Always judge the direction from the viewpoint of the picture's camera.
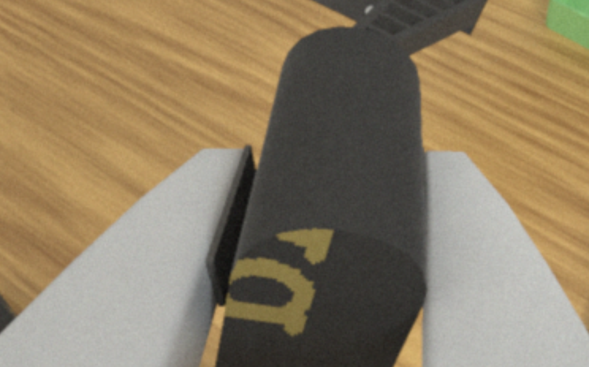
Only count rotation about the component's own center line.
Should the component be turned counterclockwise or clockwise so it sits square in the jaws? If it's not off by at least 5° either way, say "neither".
counterclockwise

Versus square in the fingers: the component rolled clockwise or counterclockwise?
clockwise

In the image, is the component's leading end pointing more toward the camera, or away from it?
away
